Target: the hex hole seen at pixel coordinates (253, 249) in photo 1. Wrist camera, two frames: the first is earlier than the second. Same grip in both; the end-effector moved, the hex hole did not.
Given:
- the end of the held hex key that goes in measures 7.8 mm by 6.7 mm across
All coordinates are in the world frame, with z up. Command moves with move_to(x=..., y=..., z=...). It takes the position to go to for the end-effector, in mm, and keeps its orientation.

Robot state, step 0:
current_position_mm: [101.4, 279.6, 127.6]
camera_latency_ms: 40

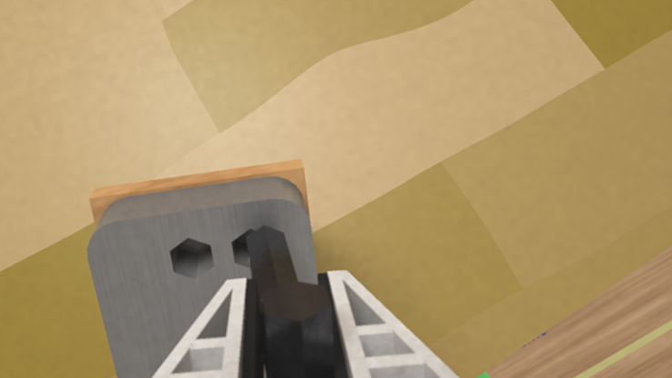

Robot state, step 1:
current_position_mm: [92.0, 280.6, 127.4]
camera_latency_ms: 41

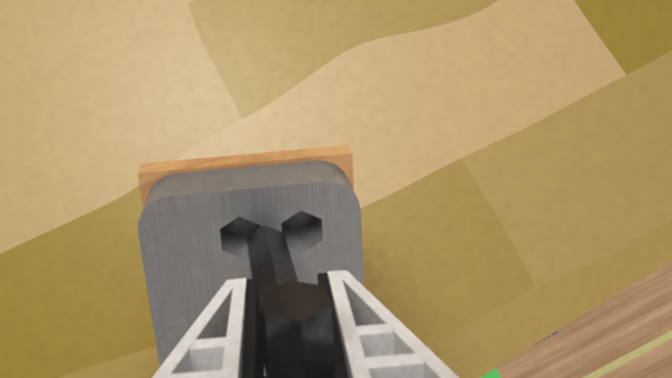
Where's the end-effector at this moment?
[92.0, 280.6, 127.4]

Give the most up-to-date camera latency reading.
41 ms
